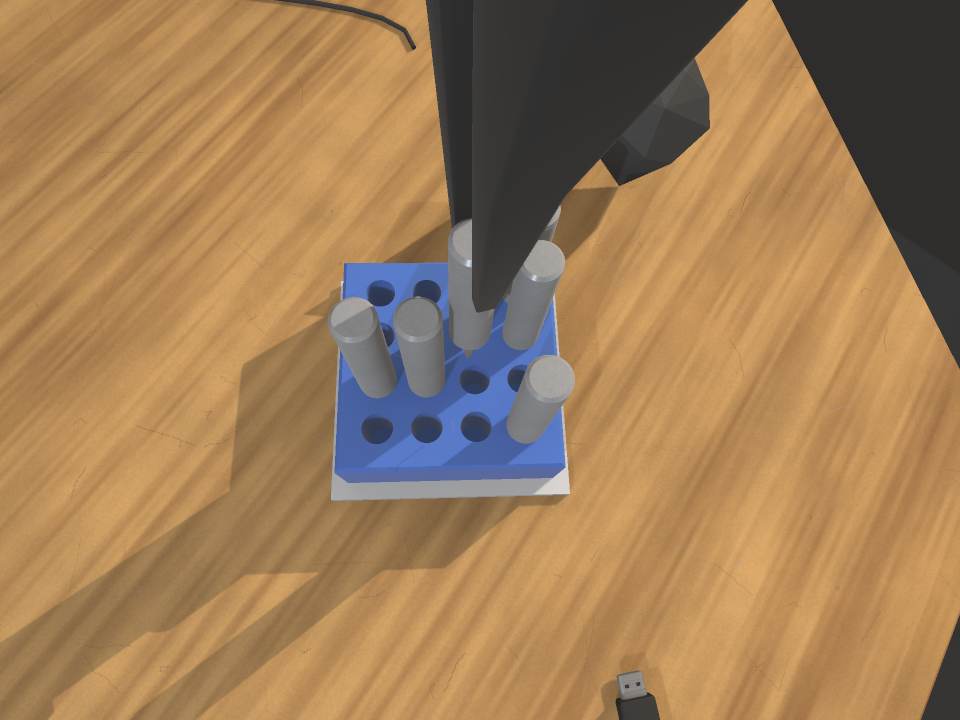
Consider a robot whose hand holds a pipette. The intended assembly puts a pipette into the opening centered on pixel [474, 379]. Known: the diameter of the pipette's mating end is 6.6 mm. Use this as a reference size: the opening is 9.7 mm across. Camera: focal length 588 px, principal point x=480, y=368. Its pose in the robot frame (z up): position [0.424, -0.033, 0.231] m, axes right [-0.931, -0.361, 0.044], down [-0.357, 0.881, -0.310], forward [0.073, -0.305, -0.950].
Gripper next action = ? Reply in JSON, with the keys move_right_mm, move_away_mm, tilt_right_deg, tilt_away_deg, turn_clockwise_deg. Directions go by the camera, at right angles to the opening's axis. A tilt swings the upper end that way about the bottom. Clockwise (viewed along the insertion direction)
{"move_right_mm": 2.8, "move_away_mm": -6.9, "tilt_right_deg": 0, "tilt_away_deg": 0, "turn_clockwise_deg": 0}

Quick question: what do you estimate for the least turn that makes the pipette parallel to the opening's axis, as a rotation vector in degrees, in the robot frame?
[0, 0, 0]

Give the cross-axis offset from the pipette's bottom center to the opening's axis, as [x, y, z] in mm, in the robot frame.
[-4.6, 5.8, 0.0]

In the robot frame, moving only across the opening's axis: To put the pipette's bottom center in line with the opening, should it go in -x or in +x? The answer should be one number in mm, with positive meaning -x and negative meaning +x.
5
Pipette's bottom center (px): x=468, y=356
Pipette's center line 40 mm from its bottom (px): x=471, y=304
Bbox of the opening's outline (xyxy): [459, 365, 489, 394]
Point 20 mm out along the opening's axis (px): x=477, y=359
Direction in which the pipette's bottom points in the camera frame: [-0.04, 0.31, 0.95]
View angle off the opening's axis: 17°
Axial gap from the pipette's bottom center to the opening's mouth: 2 mm
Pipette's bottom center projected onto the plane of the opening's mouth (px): x=467, y=358
